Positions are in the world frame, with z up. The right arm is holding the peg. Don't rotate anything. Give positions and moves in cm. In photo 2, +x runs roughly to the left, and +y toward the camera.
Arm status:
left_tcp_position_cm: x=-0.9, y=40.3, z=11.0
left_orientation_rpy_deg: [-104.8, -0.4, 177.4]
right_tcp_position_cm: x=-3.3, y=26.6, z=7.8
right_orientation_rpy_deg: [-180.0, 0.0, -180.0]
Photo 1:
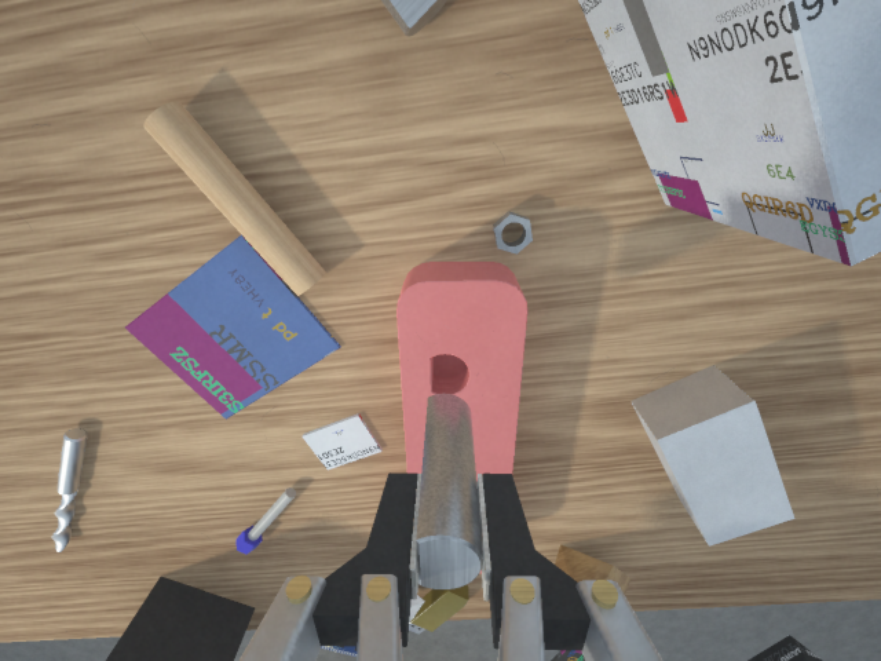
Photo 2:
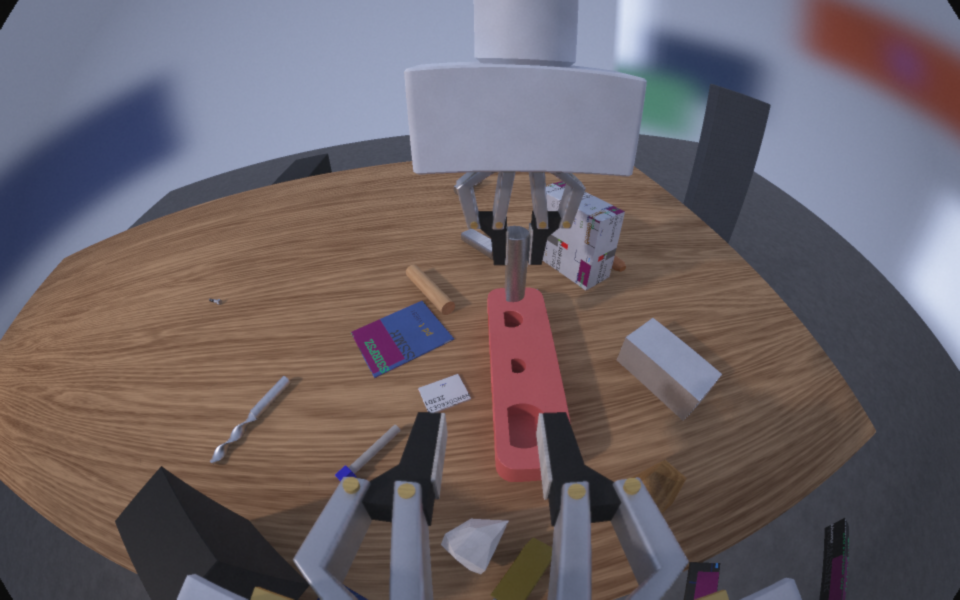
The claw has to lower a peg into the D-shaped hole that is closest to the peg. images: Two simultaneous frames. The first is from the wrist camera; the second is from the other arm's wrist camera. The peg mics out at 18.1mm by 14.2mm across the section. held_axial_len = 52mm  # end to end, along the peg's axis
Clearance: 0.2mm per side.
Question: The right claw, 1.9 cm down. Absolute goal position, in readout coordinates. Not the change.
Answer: x=-3.3, y=26.6, z=5.9
